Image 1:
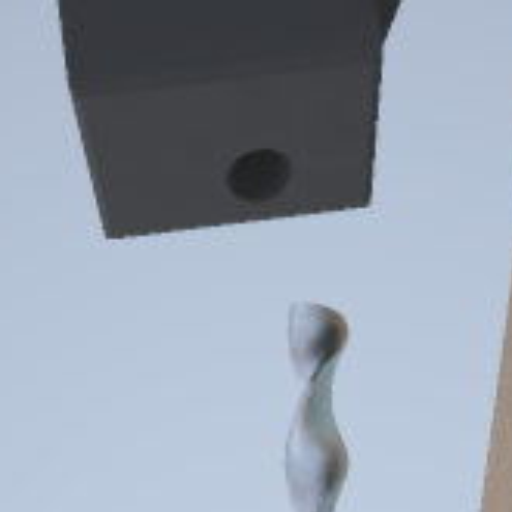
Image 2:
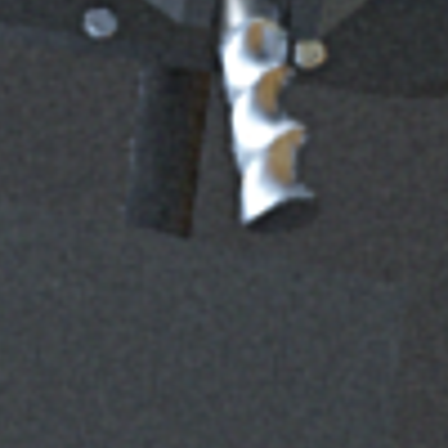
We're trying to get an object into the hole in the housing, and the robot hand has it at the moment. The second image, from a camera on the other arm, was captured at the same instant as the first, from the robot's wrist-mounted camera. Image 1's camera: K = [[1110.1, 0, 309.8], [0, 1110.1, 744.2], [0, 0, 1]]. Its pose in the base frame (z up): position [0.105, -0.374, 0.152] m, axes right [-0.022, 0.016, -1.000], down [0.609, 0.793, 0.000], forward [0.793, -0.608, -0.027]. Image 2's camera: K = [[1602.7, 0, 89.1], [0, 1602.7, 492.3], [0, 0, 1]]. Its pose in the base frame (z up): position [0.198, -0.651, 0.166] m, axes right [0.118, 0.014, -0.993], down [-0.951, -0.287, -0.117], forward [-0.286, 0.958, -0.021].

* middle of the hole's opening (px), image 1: (261, 176)
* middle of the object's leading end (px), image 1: (318, 314)
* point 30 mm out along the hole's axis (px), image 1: (297, 381)
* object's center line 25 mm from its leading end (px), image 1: (316, 485)
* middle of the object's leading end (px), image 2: (285, 215)
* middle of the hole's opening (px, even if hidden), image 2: (207, 331)
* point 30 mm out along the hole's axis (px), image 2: (252, 173)
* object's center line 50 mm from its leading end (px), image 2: (254, 48)
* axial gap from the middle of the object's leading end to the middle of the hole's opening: 20.2 mm
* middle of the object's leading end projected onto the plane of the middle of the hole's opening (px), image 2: (259, 328)
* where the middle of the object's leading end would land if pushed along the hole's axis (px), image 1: (293, 181)
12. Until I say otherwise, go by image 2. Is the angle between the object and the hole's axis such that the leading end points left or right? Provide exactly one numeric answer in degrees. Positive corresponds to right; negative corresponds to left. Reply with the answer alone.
9
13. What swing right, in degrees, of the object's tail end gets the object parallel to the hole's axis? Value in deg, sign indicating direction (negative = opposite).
9
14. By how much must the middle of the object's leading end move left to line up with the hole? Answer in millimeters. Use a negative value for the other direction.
4.1
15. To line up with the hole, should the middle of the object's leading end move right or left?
left
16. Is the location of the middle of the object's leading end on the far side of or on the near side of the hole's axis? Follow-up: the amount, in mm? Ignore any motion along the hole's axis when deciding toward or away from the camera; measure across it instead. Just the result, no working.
near side, 1.5 mm
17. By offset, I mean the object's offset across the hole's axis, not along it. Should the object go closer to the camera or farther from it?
Farther
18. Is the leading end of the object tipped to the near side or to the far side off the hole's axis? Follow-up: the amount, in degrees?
near side, 6°
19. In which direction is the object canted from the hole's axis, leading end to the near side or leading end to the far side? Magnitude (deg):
near side, 6°
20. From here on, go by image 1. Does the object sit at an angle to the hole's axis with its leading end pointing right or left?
right
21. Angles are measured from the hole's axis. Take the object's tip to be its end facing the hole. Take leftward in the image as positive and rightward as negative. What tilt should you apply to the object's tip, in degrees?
9°
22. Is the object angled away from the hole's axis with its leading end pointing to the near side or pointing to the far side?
far side
